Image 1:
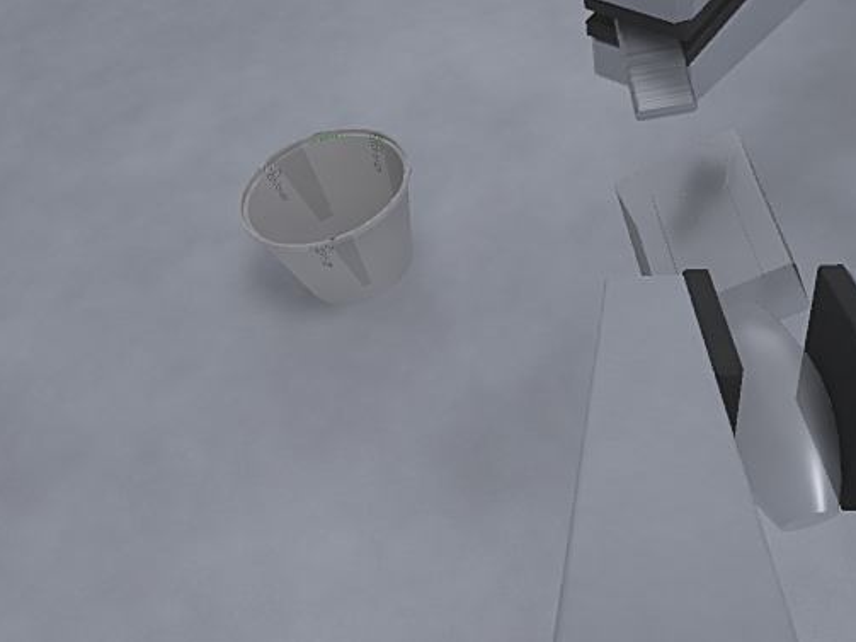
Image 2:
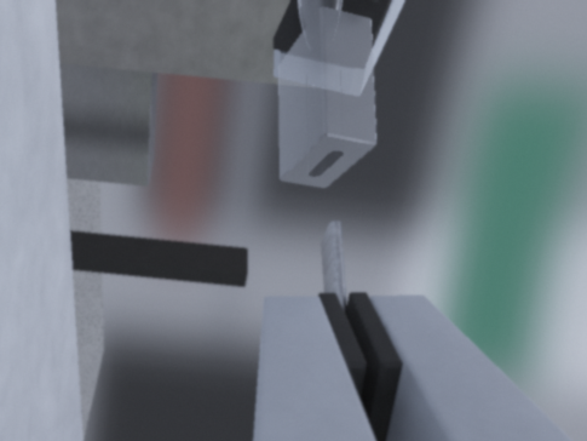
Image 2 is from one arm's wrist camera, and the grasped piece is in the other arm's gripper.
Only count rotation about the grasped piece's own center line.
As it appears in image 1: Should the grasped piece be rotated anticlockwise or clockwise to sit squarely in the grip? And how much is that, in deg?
Clockwise, 24 deg

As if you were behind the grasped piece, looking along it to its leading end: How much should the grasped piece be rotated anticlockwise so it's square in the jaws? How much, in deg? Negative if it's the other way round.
-24
